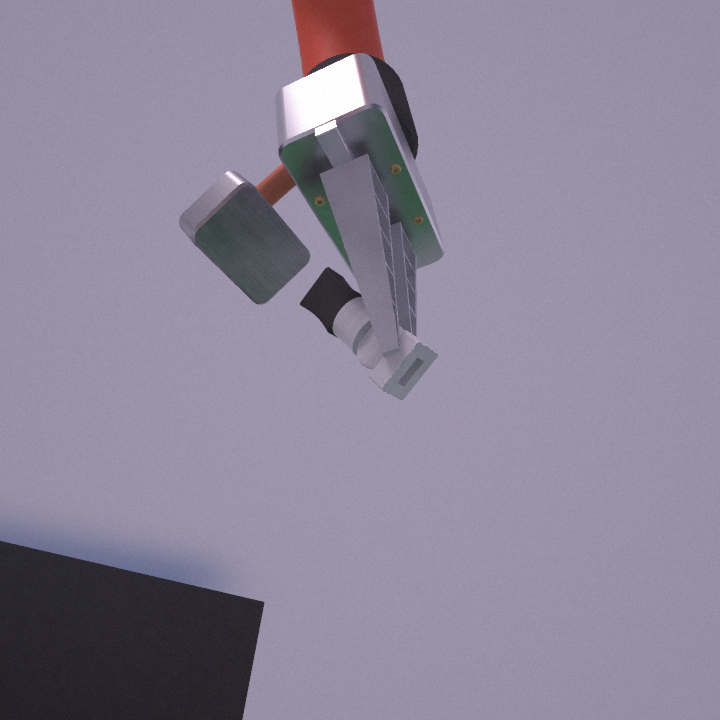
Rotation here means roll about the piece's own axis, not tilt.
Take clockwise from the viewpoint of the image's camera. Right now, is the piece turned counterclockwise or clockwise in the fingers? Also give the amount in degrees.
counterclockwise, 16°
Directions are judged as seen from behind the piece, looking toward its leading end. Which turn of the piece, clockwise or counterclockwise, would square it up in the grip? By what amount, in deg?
counterclockwise, 16°
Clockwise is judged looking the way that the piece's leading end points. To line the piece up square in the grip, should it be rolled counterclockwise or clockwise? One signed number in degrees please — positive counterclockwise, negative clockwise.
16
